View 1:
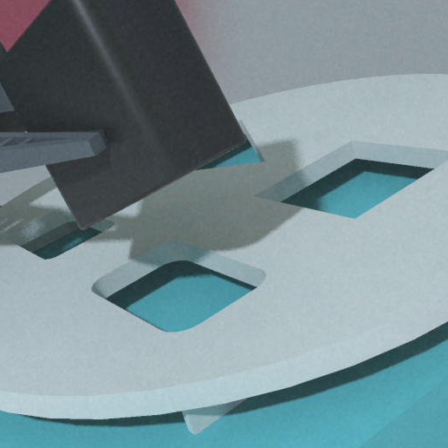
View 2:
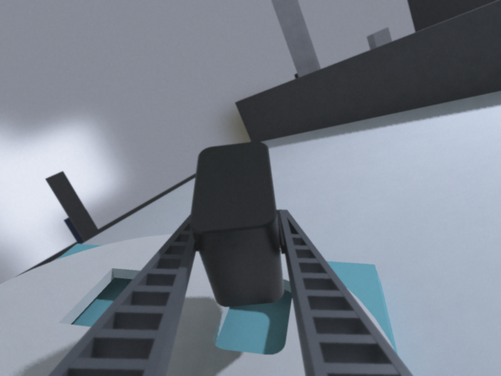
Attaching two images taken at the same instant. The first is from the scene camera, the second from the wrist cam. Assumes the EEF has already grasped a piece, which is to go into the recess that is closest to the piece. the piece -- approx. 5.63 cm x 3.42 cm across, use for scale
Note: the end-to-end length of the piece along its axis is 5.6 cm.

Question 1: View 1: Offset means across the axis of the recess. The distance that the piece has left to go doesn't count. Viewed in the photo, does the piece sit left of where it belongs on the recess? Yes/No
No
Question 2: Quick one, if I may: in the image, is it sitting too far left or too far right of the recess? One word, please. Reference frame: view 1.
right
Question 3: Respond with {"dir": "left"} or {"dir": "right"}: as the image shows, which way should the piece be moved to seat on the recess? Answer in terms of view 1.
{"dir": "left"}
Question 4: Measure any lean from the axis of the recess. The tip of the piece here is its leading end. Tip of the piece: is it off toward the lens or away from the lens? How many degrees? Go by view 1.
Toward the lens, 19°
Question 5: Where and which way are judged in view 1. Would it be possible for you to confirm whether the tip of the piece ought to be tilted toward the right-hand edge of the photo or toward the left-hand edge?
It ought to be tilted toward the left-hand edge.
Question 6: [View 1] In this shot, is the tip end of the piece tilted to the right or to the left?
It's tilted to the right.
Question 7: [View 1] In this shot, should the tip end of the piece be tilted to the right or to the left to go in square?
It should be tilted to the left.
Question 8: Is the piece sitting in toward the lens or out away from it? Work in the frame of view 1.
in
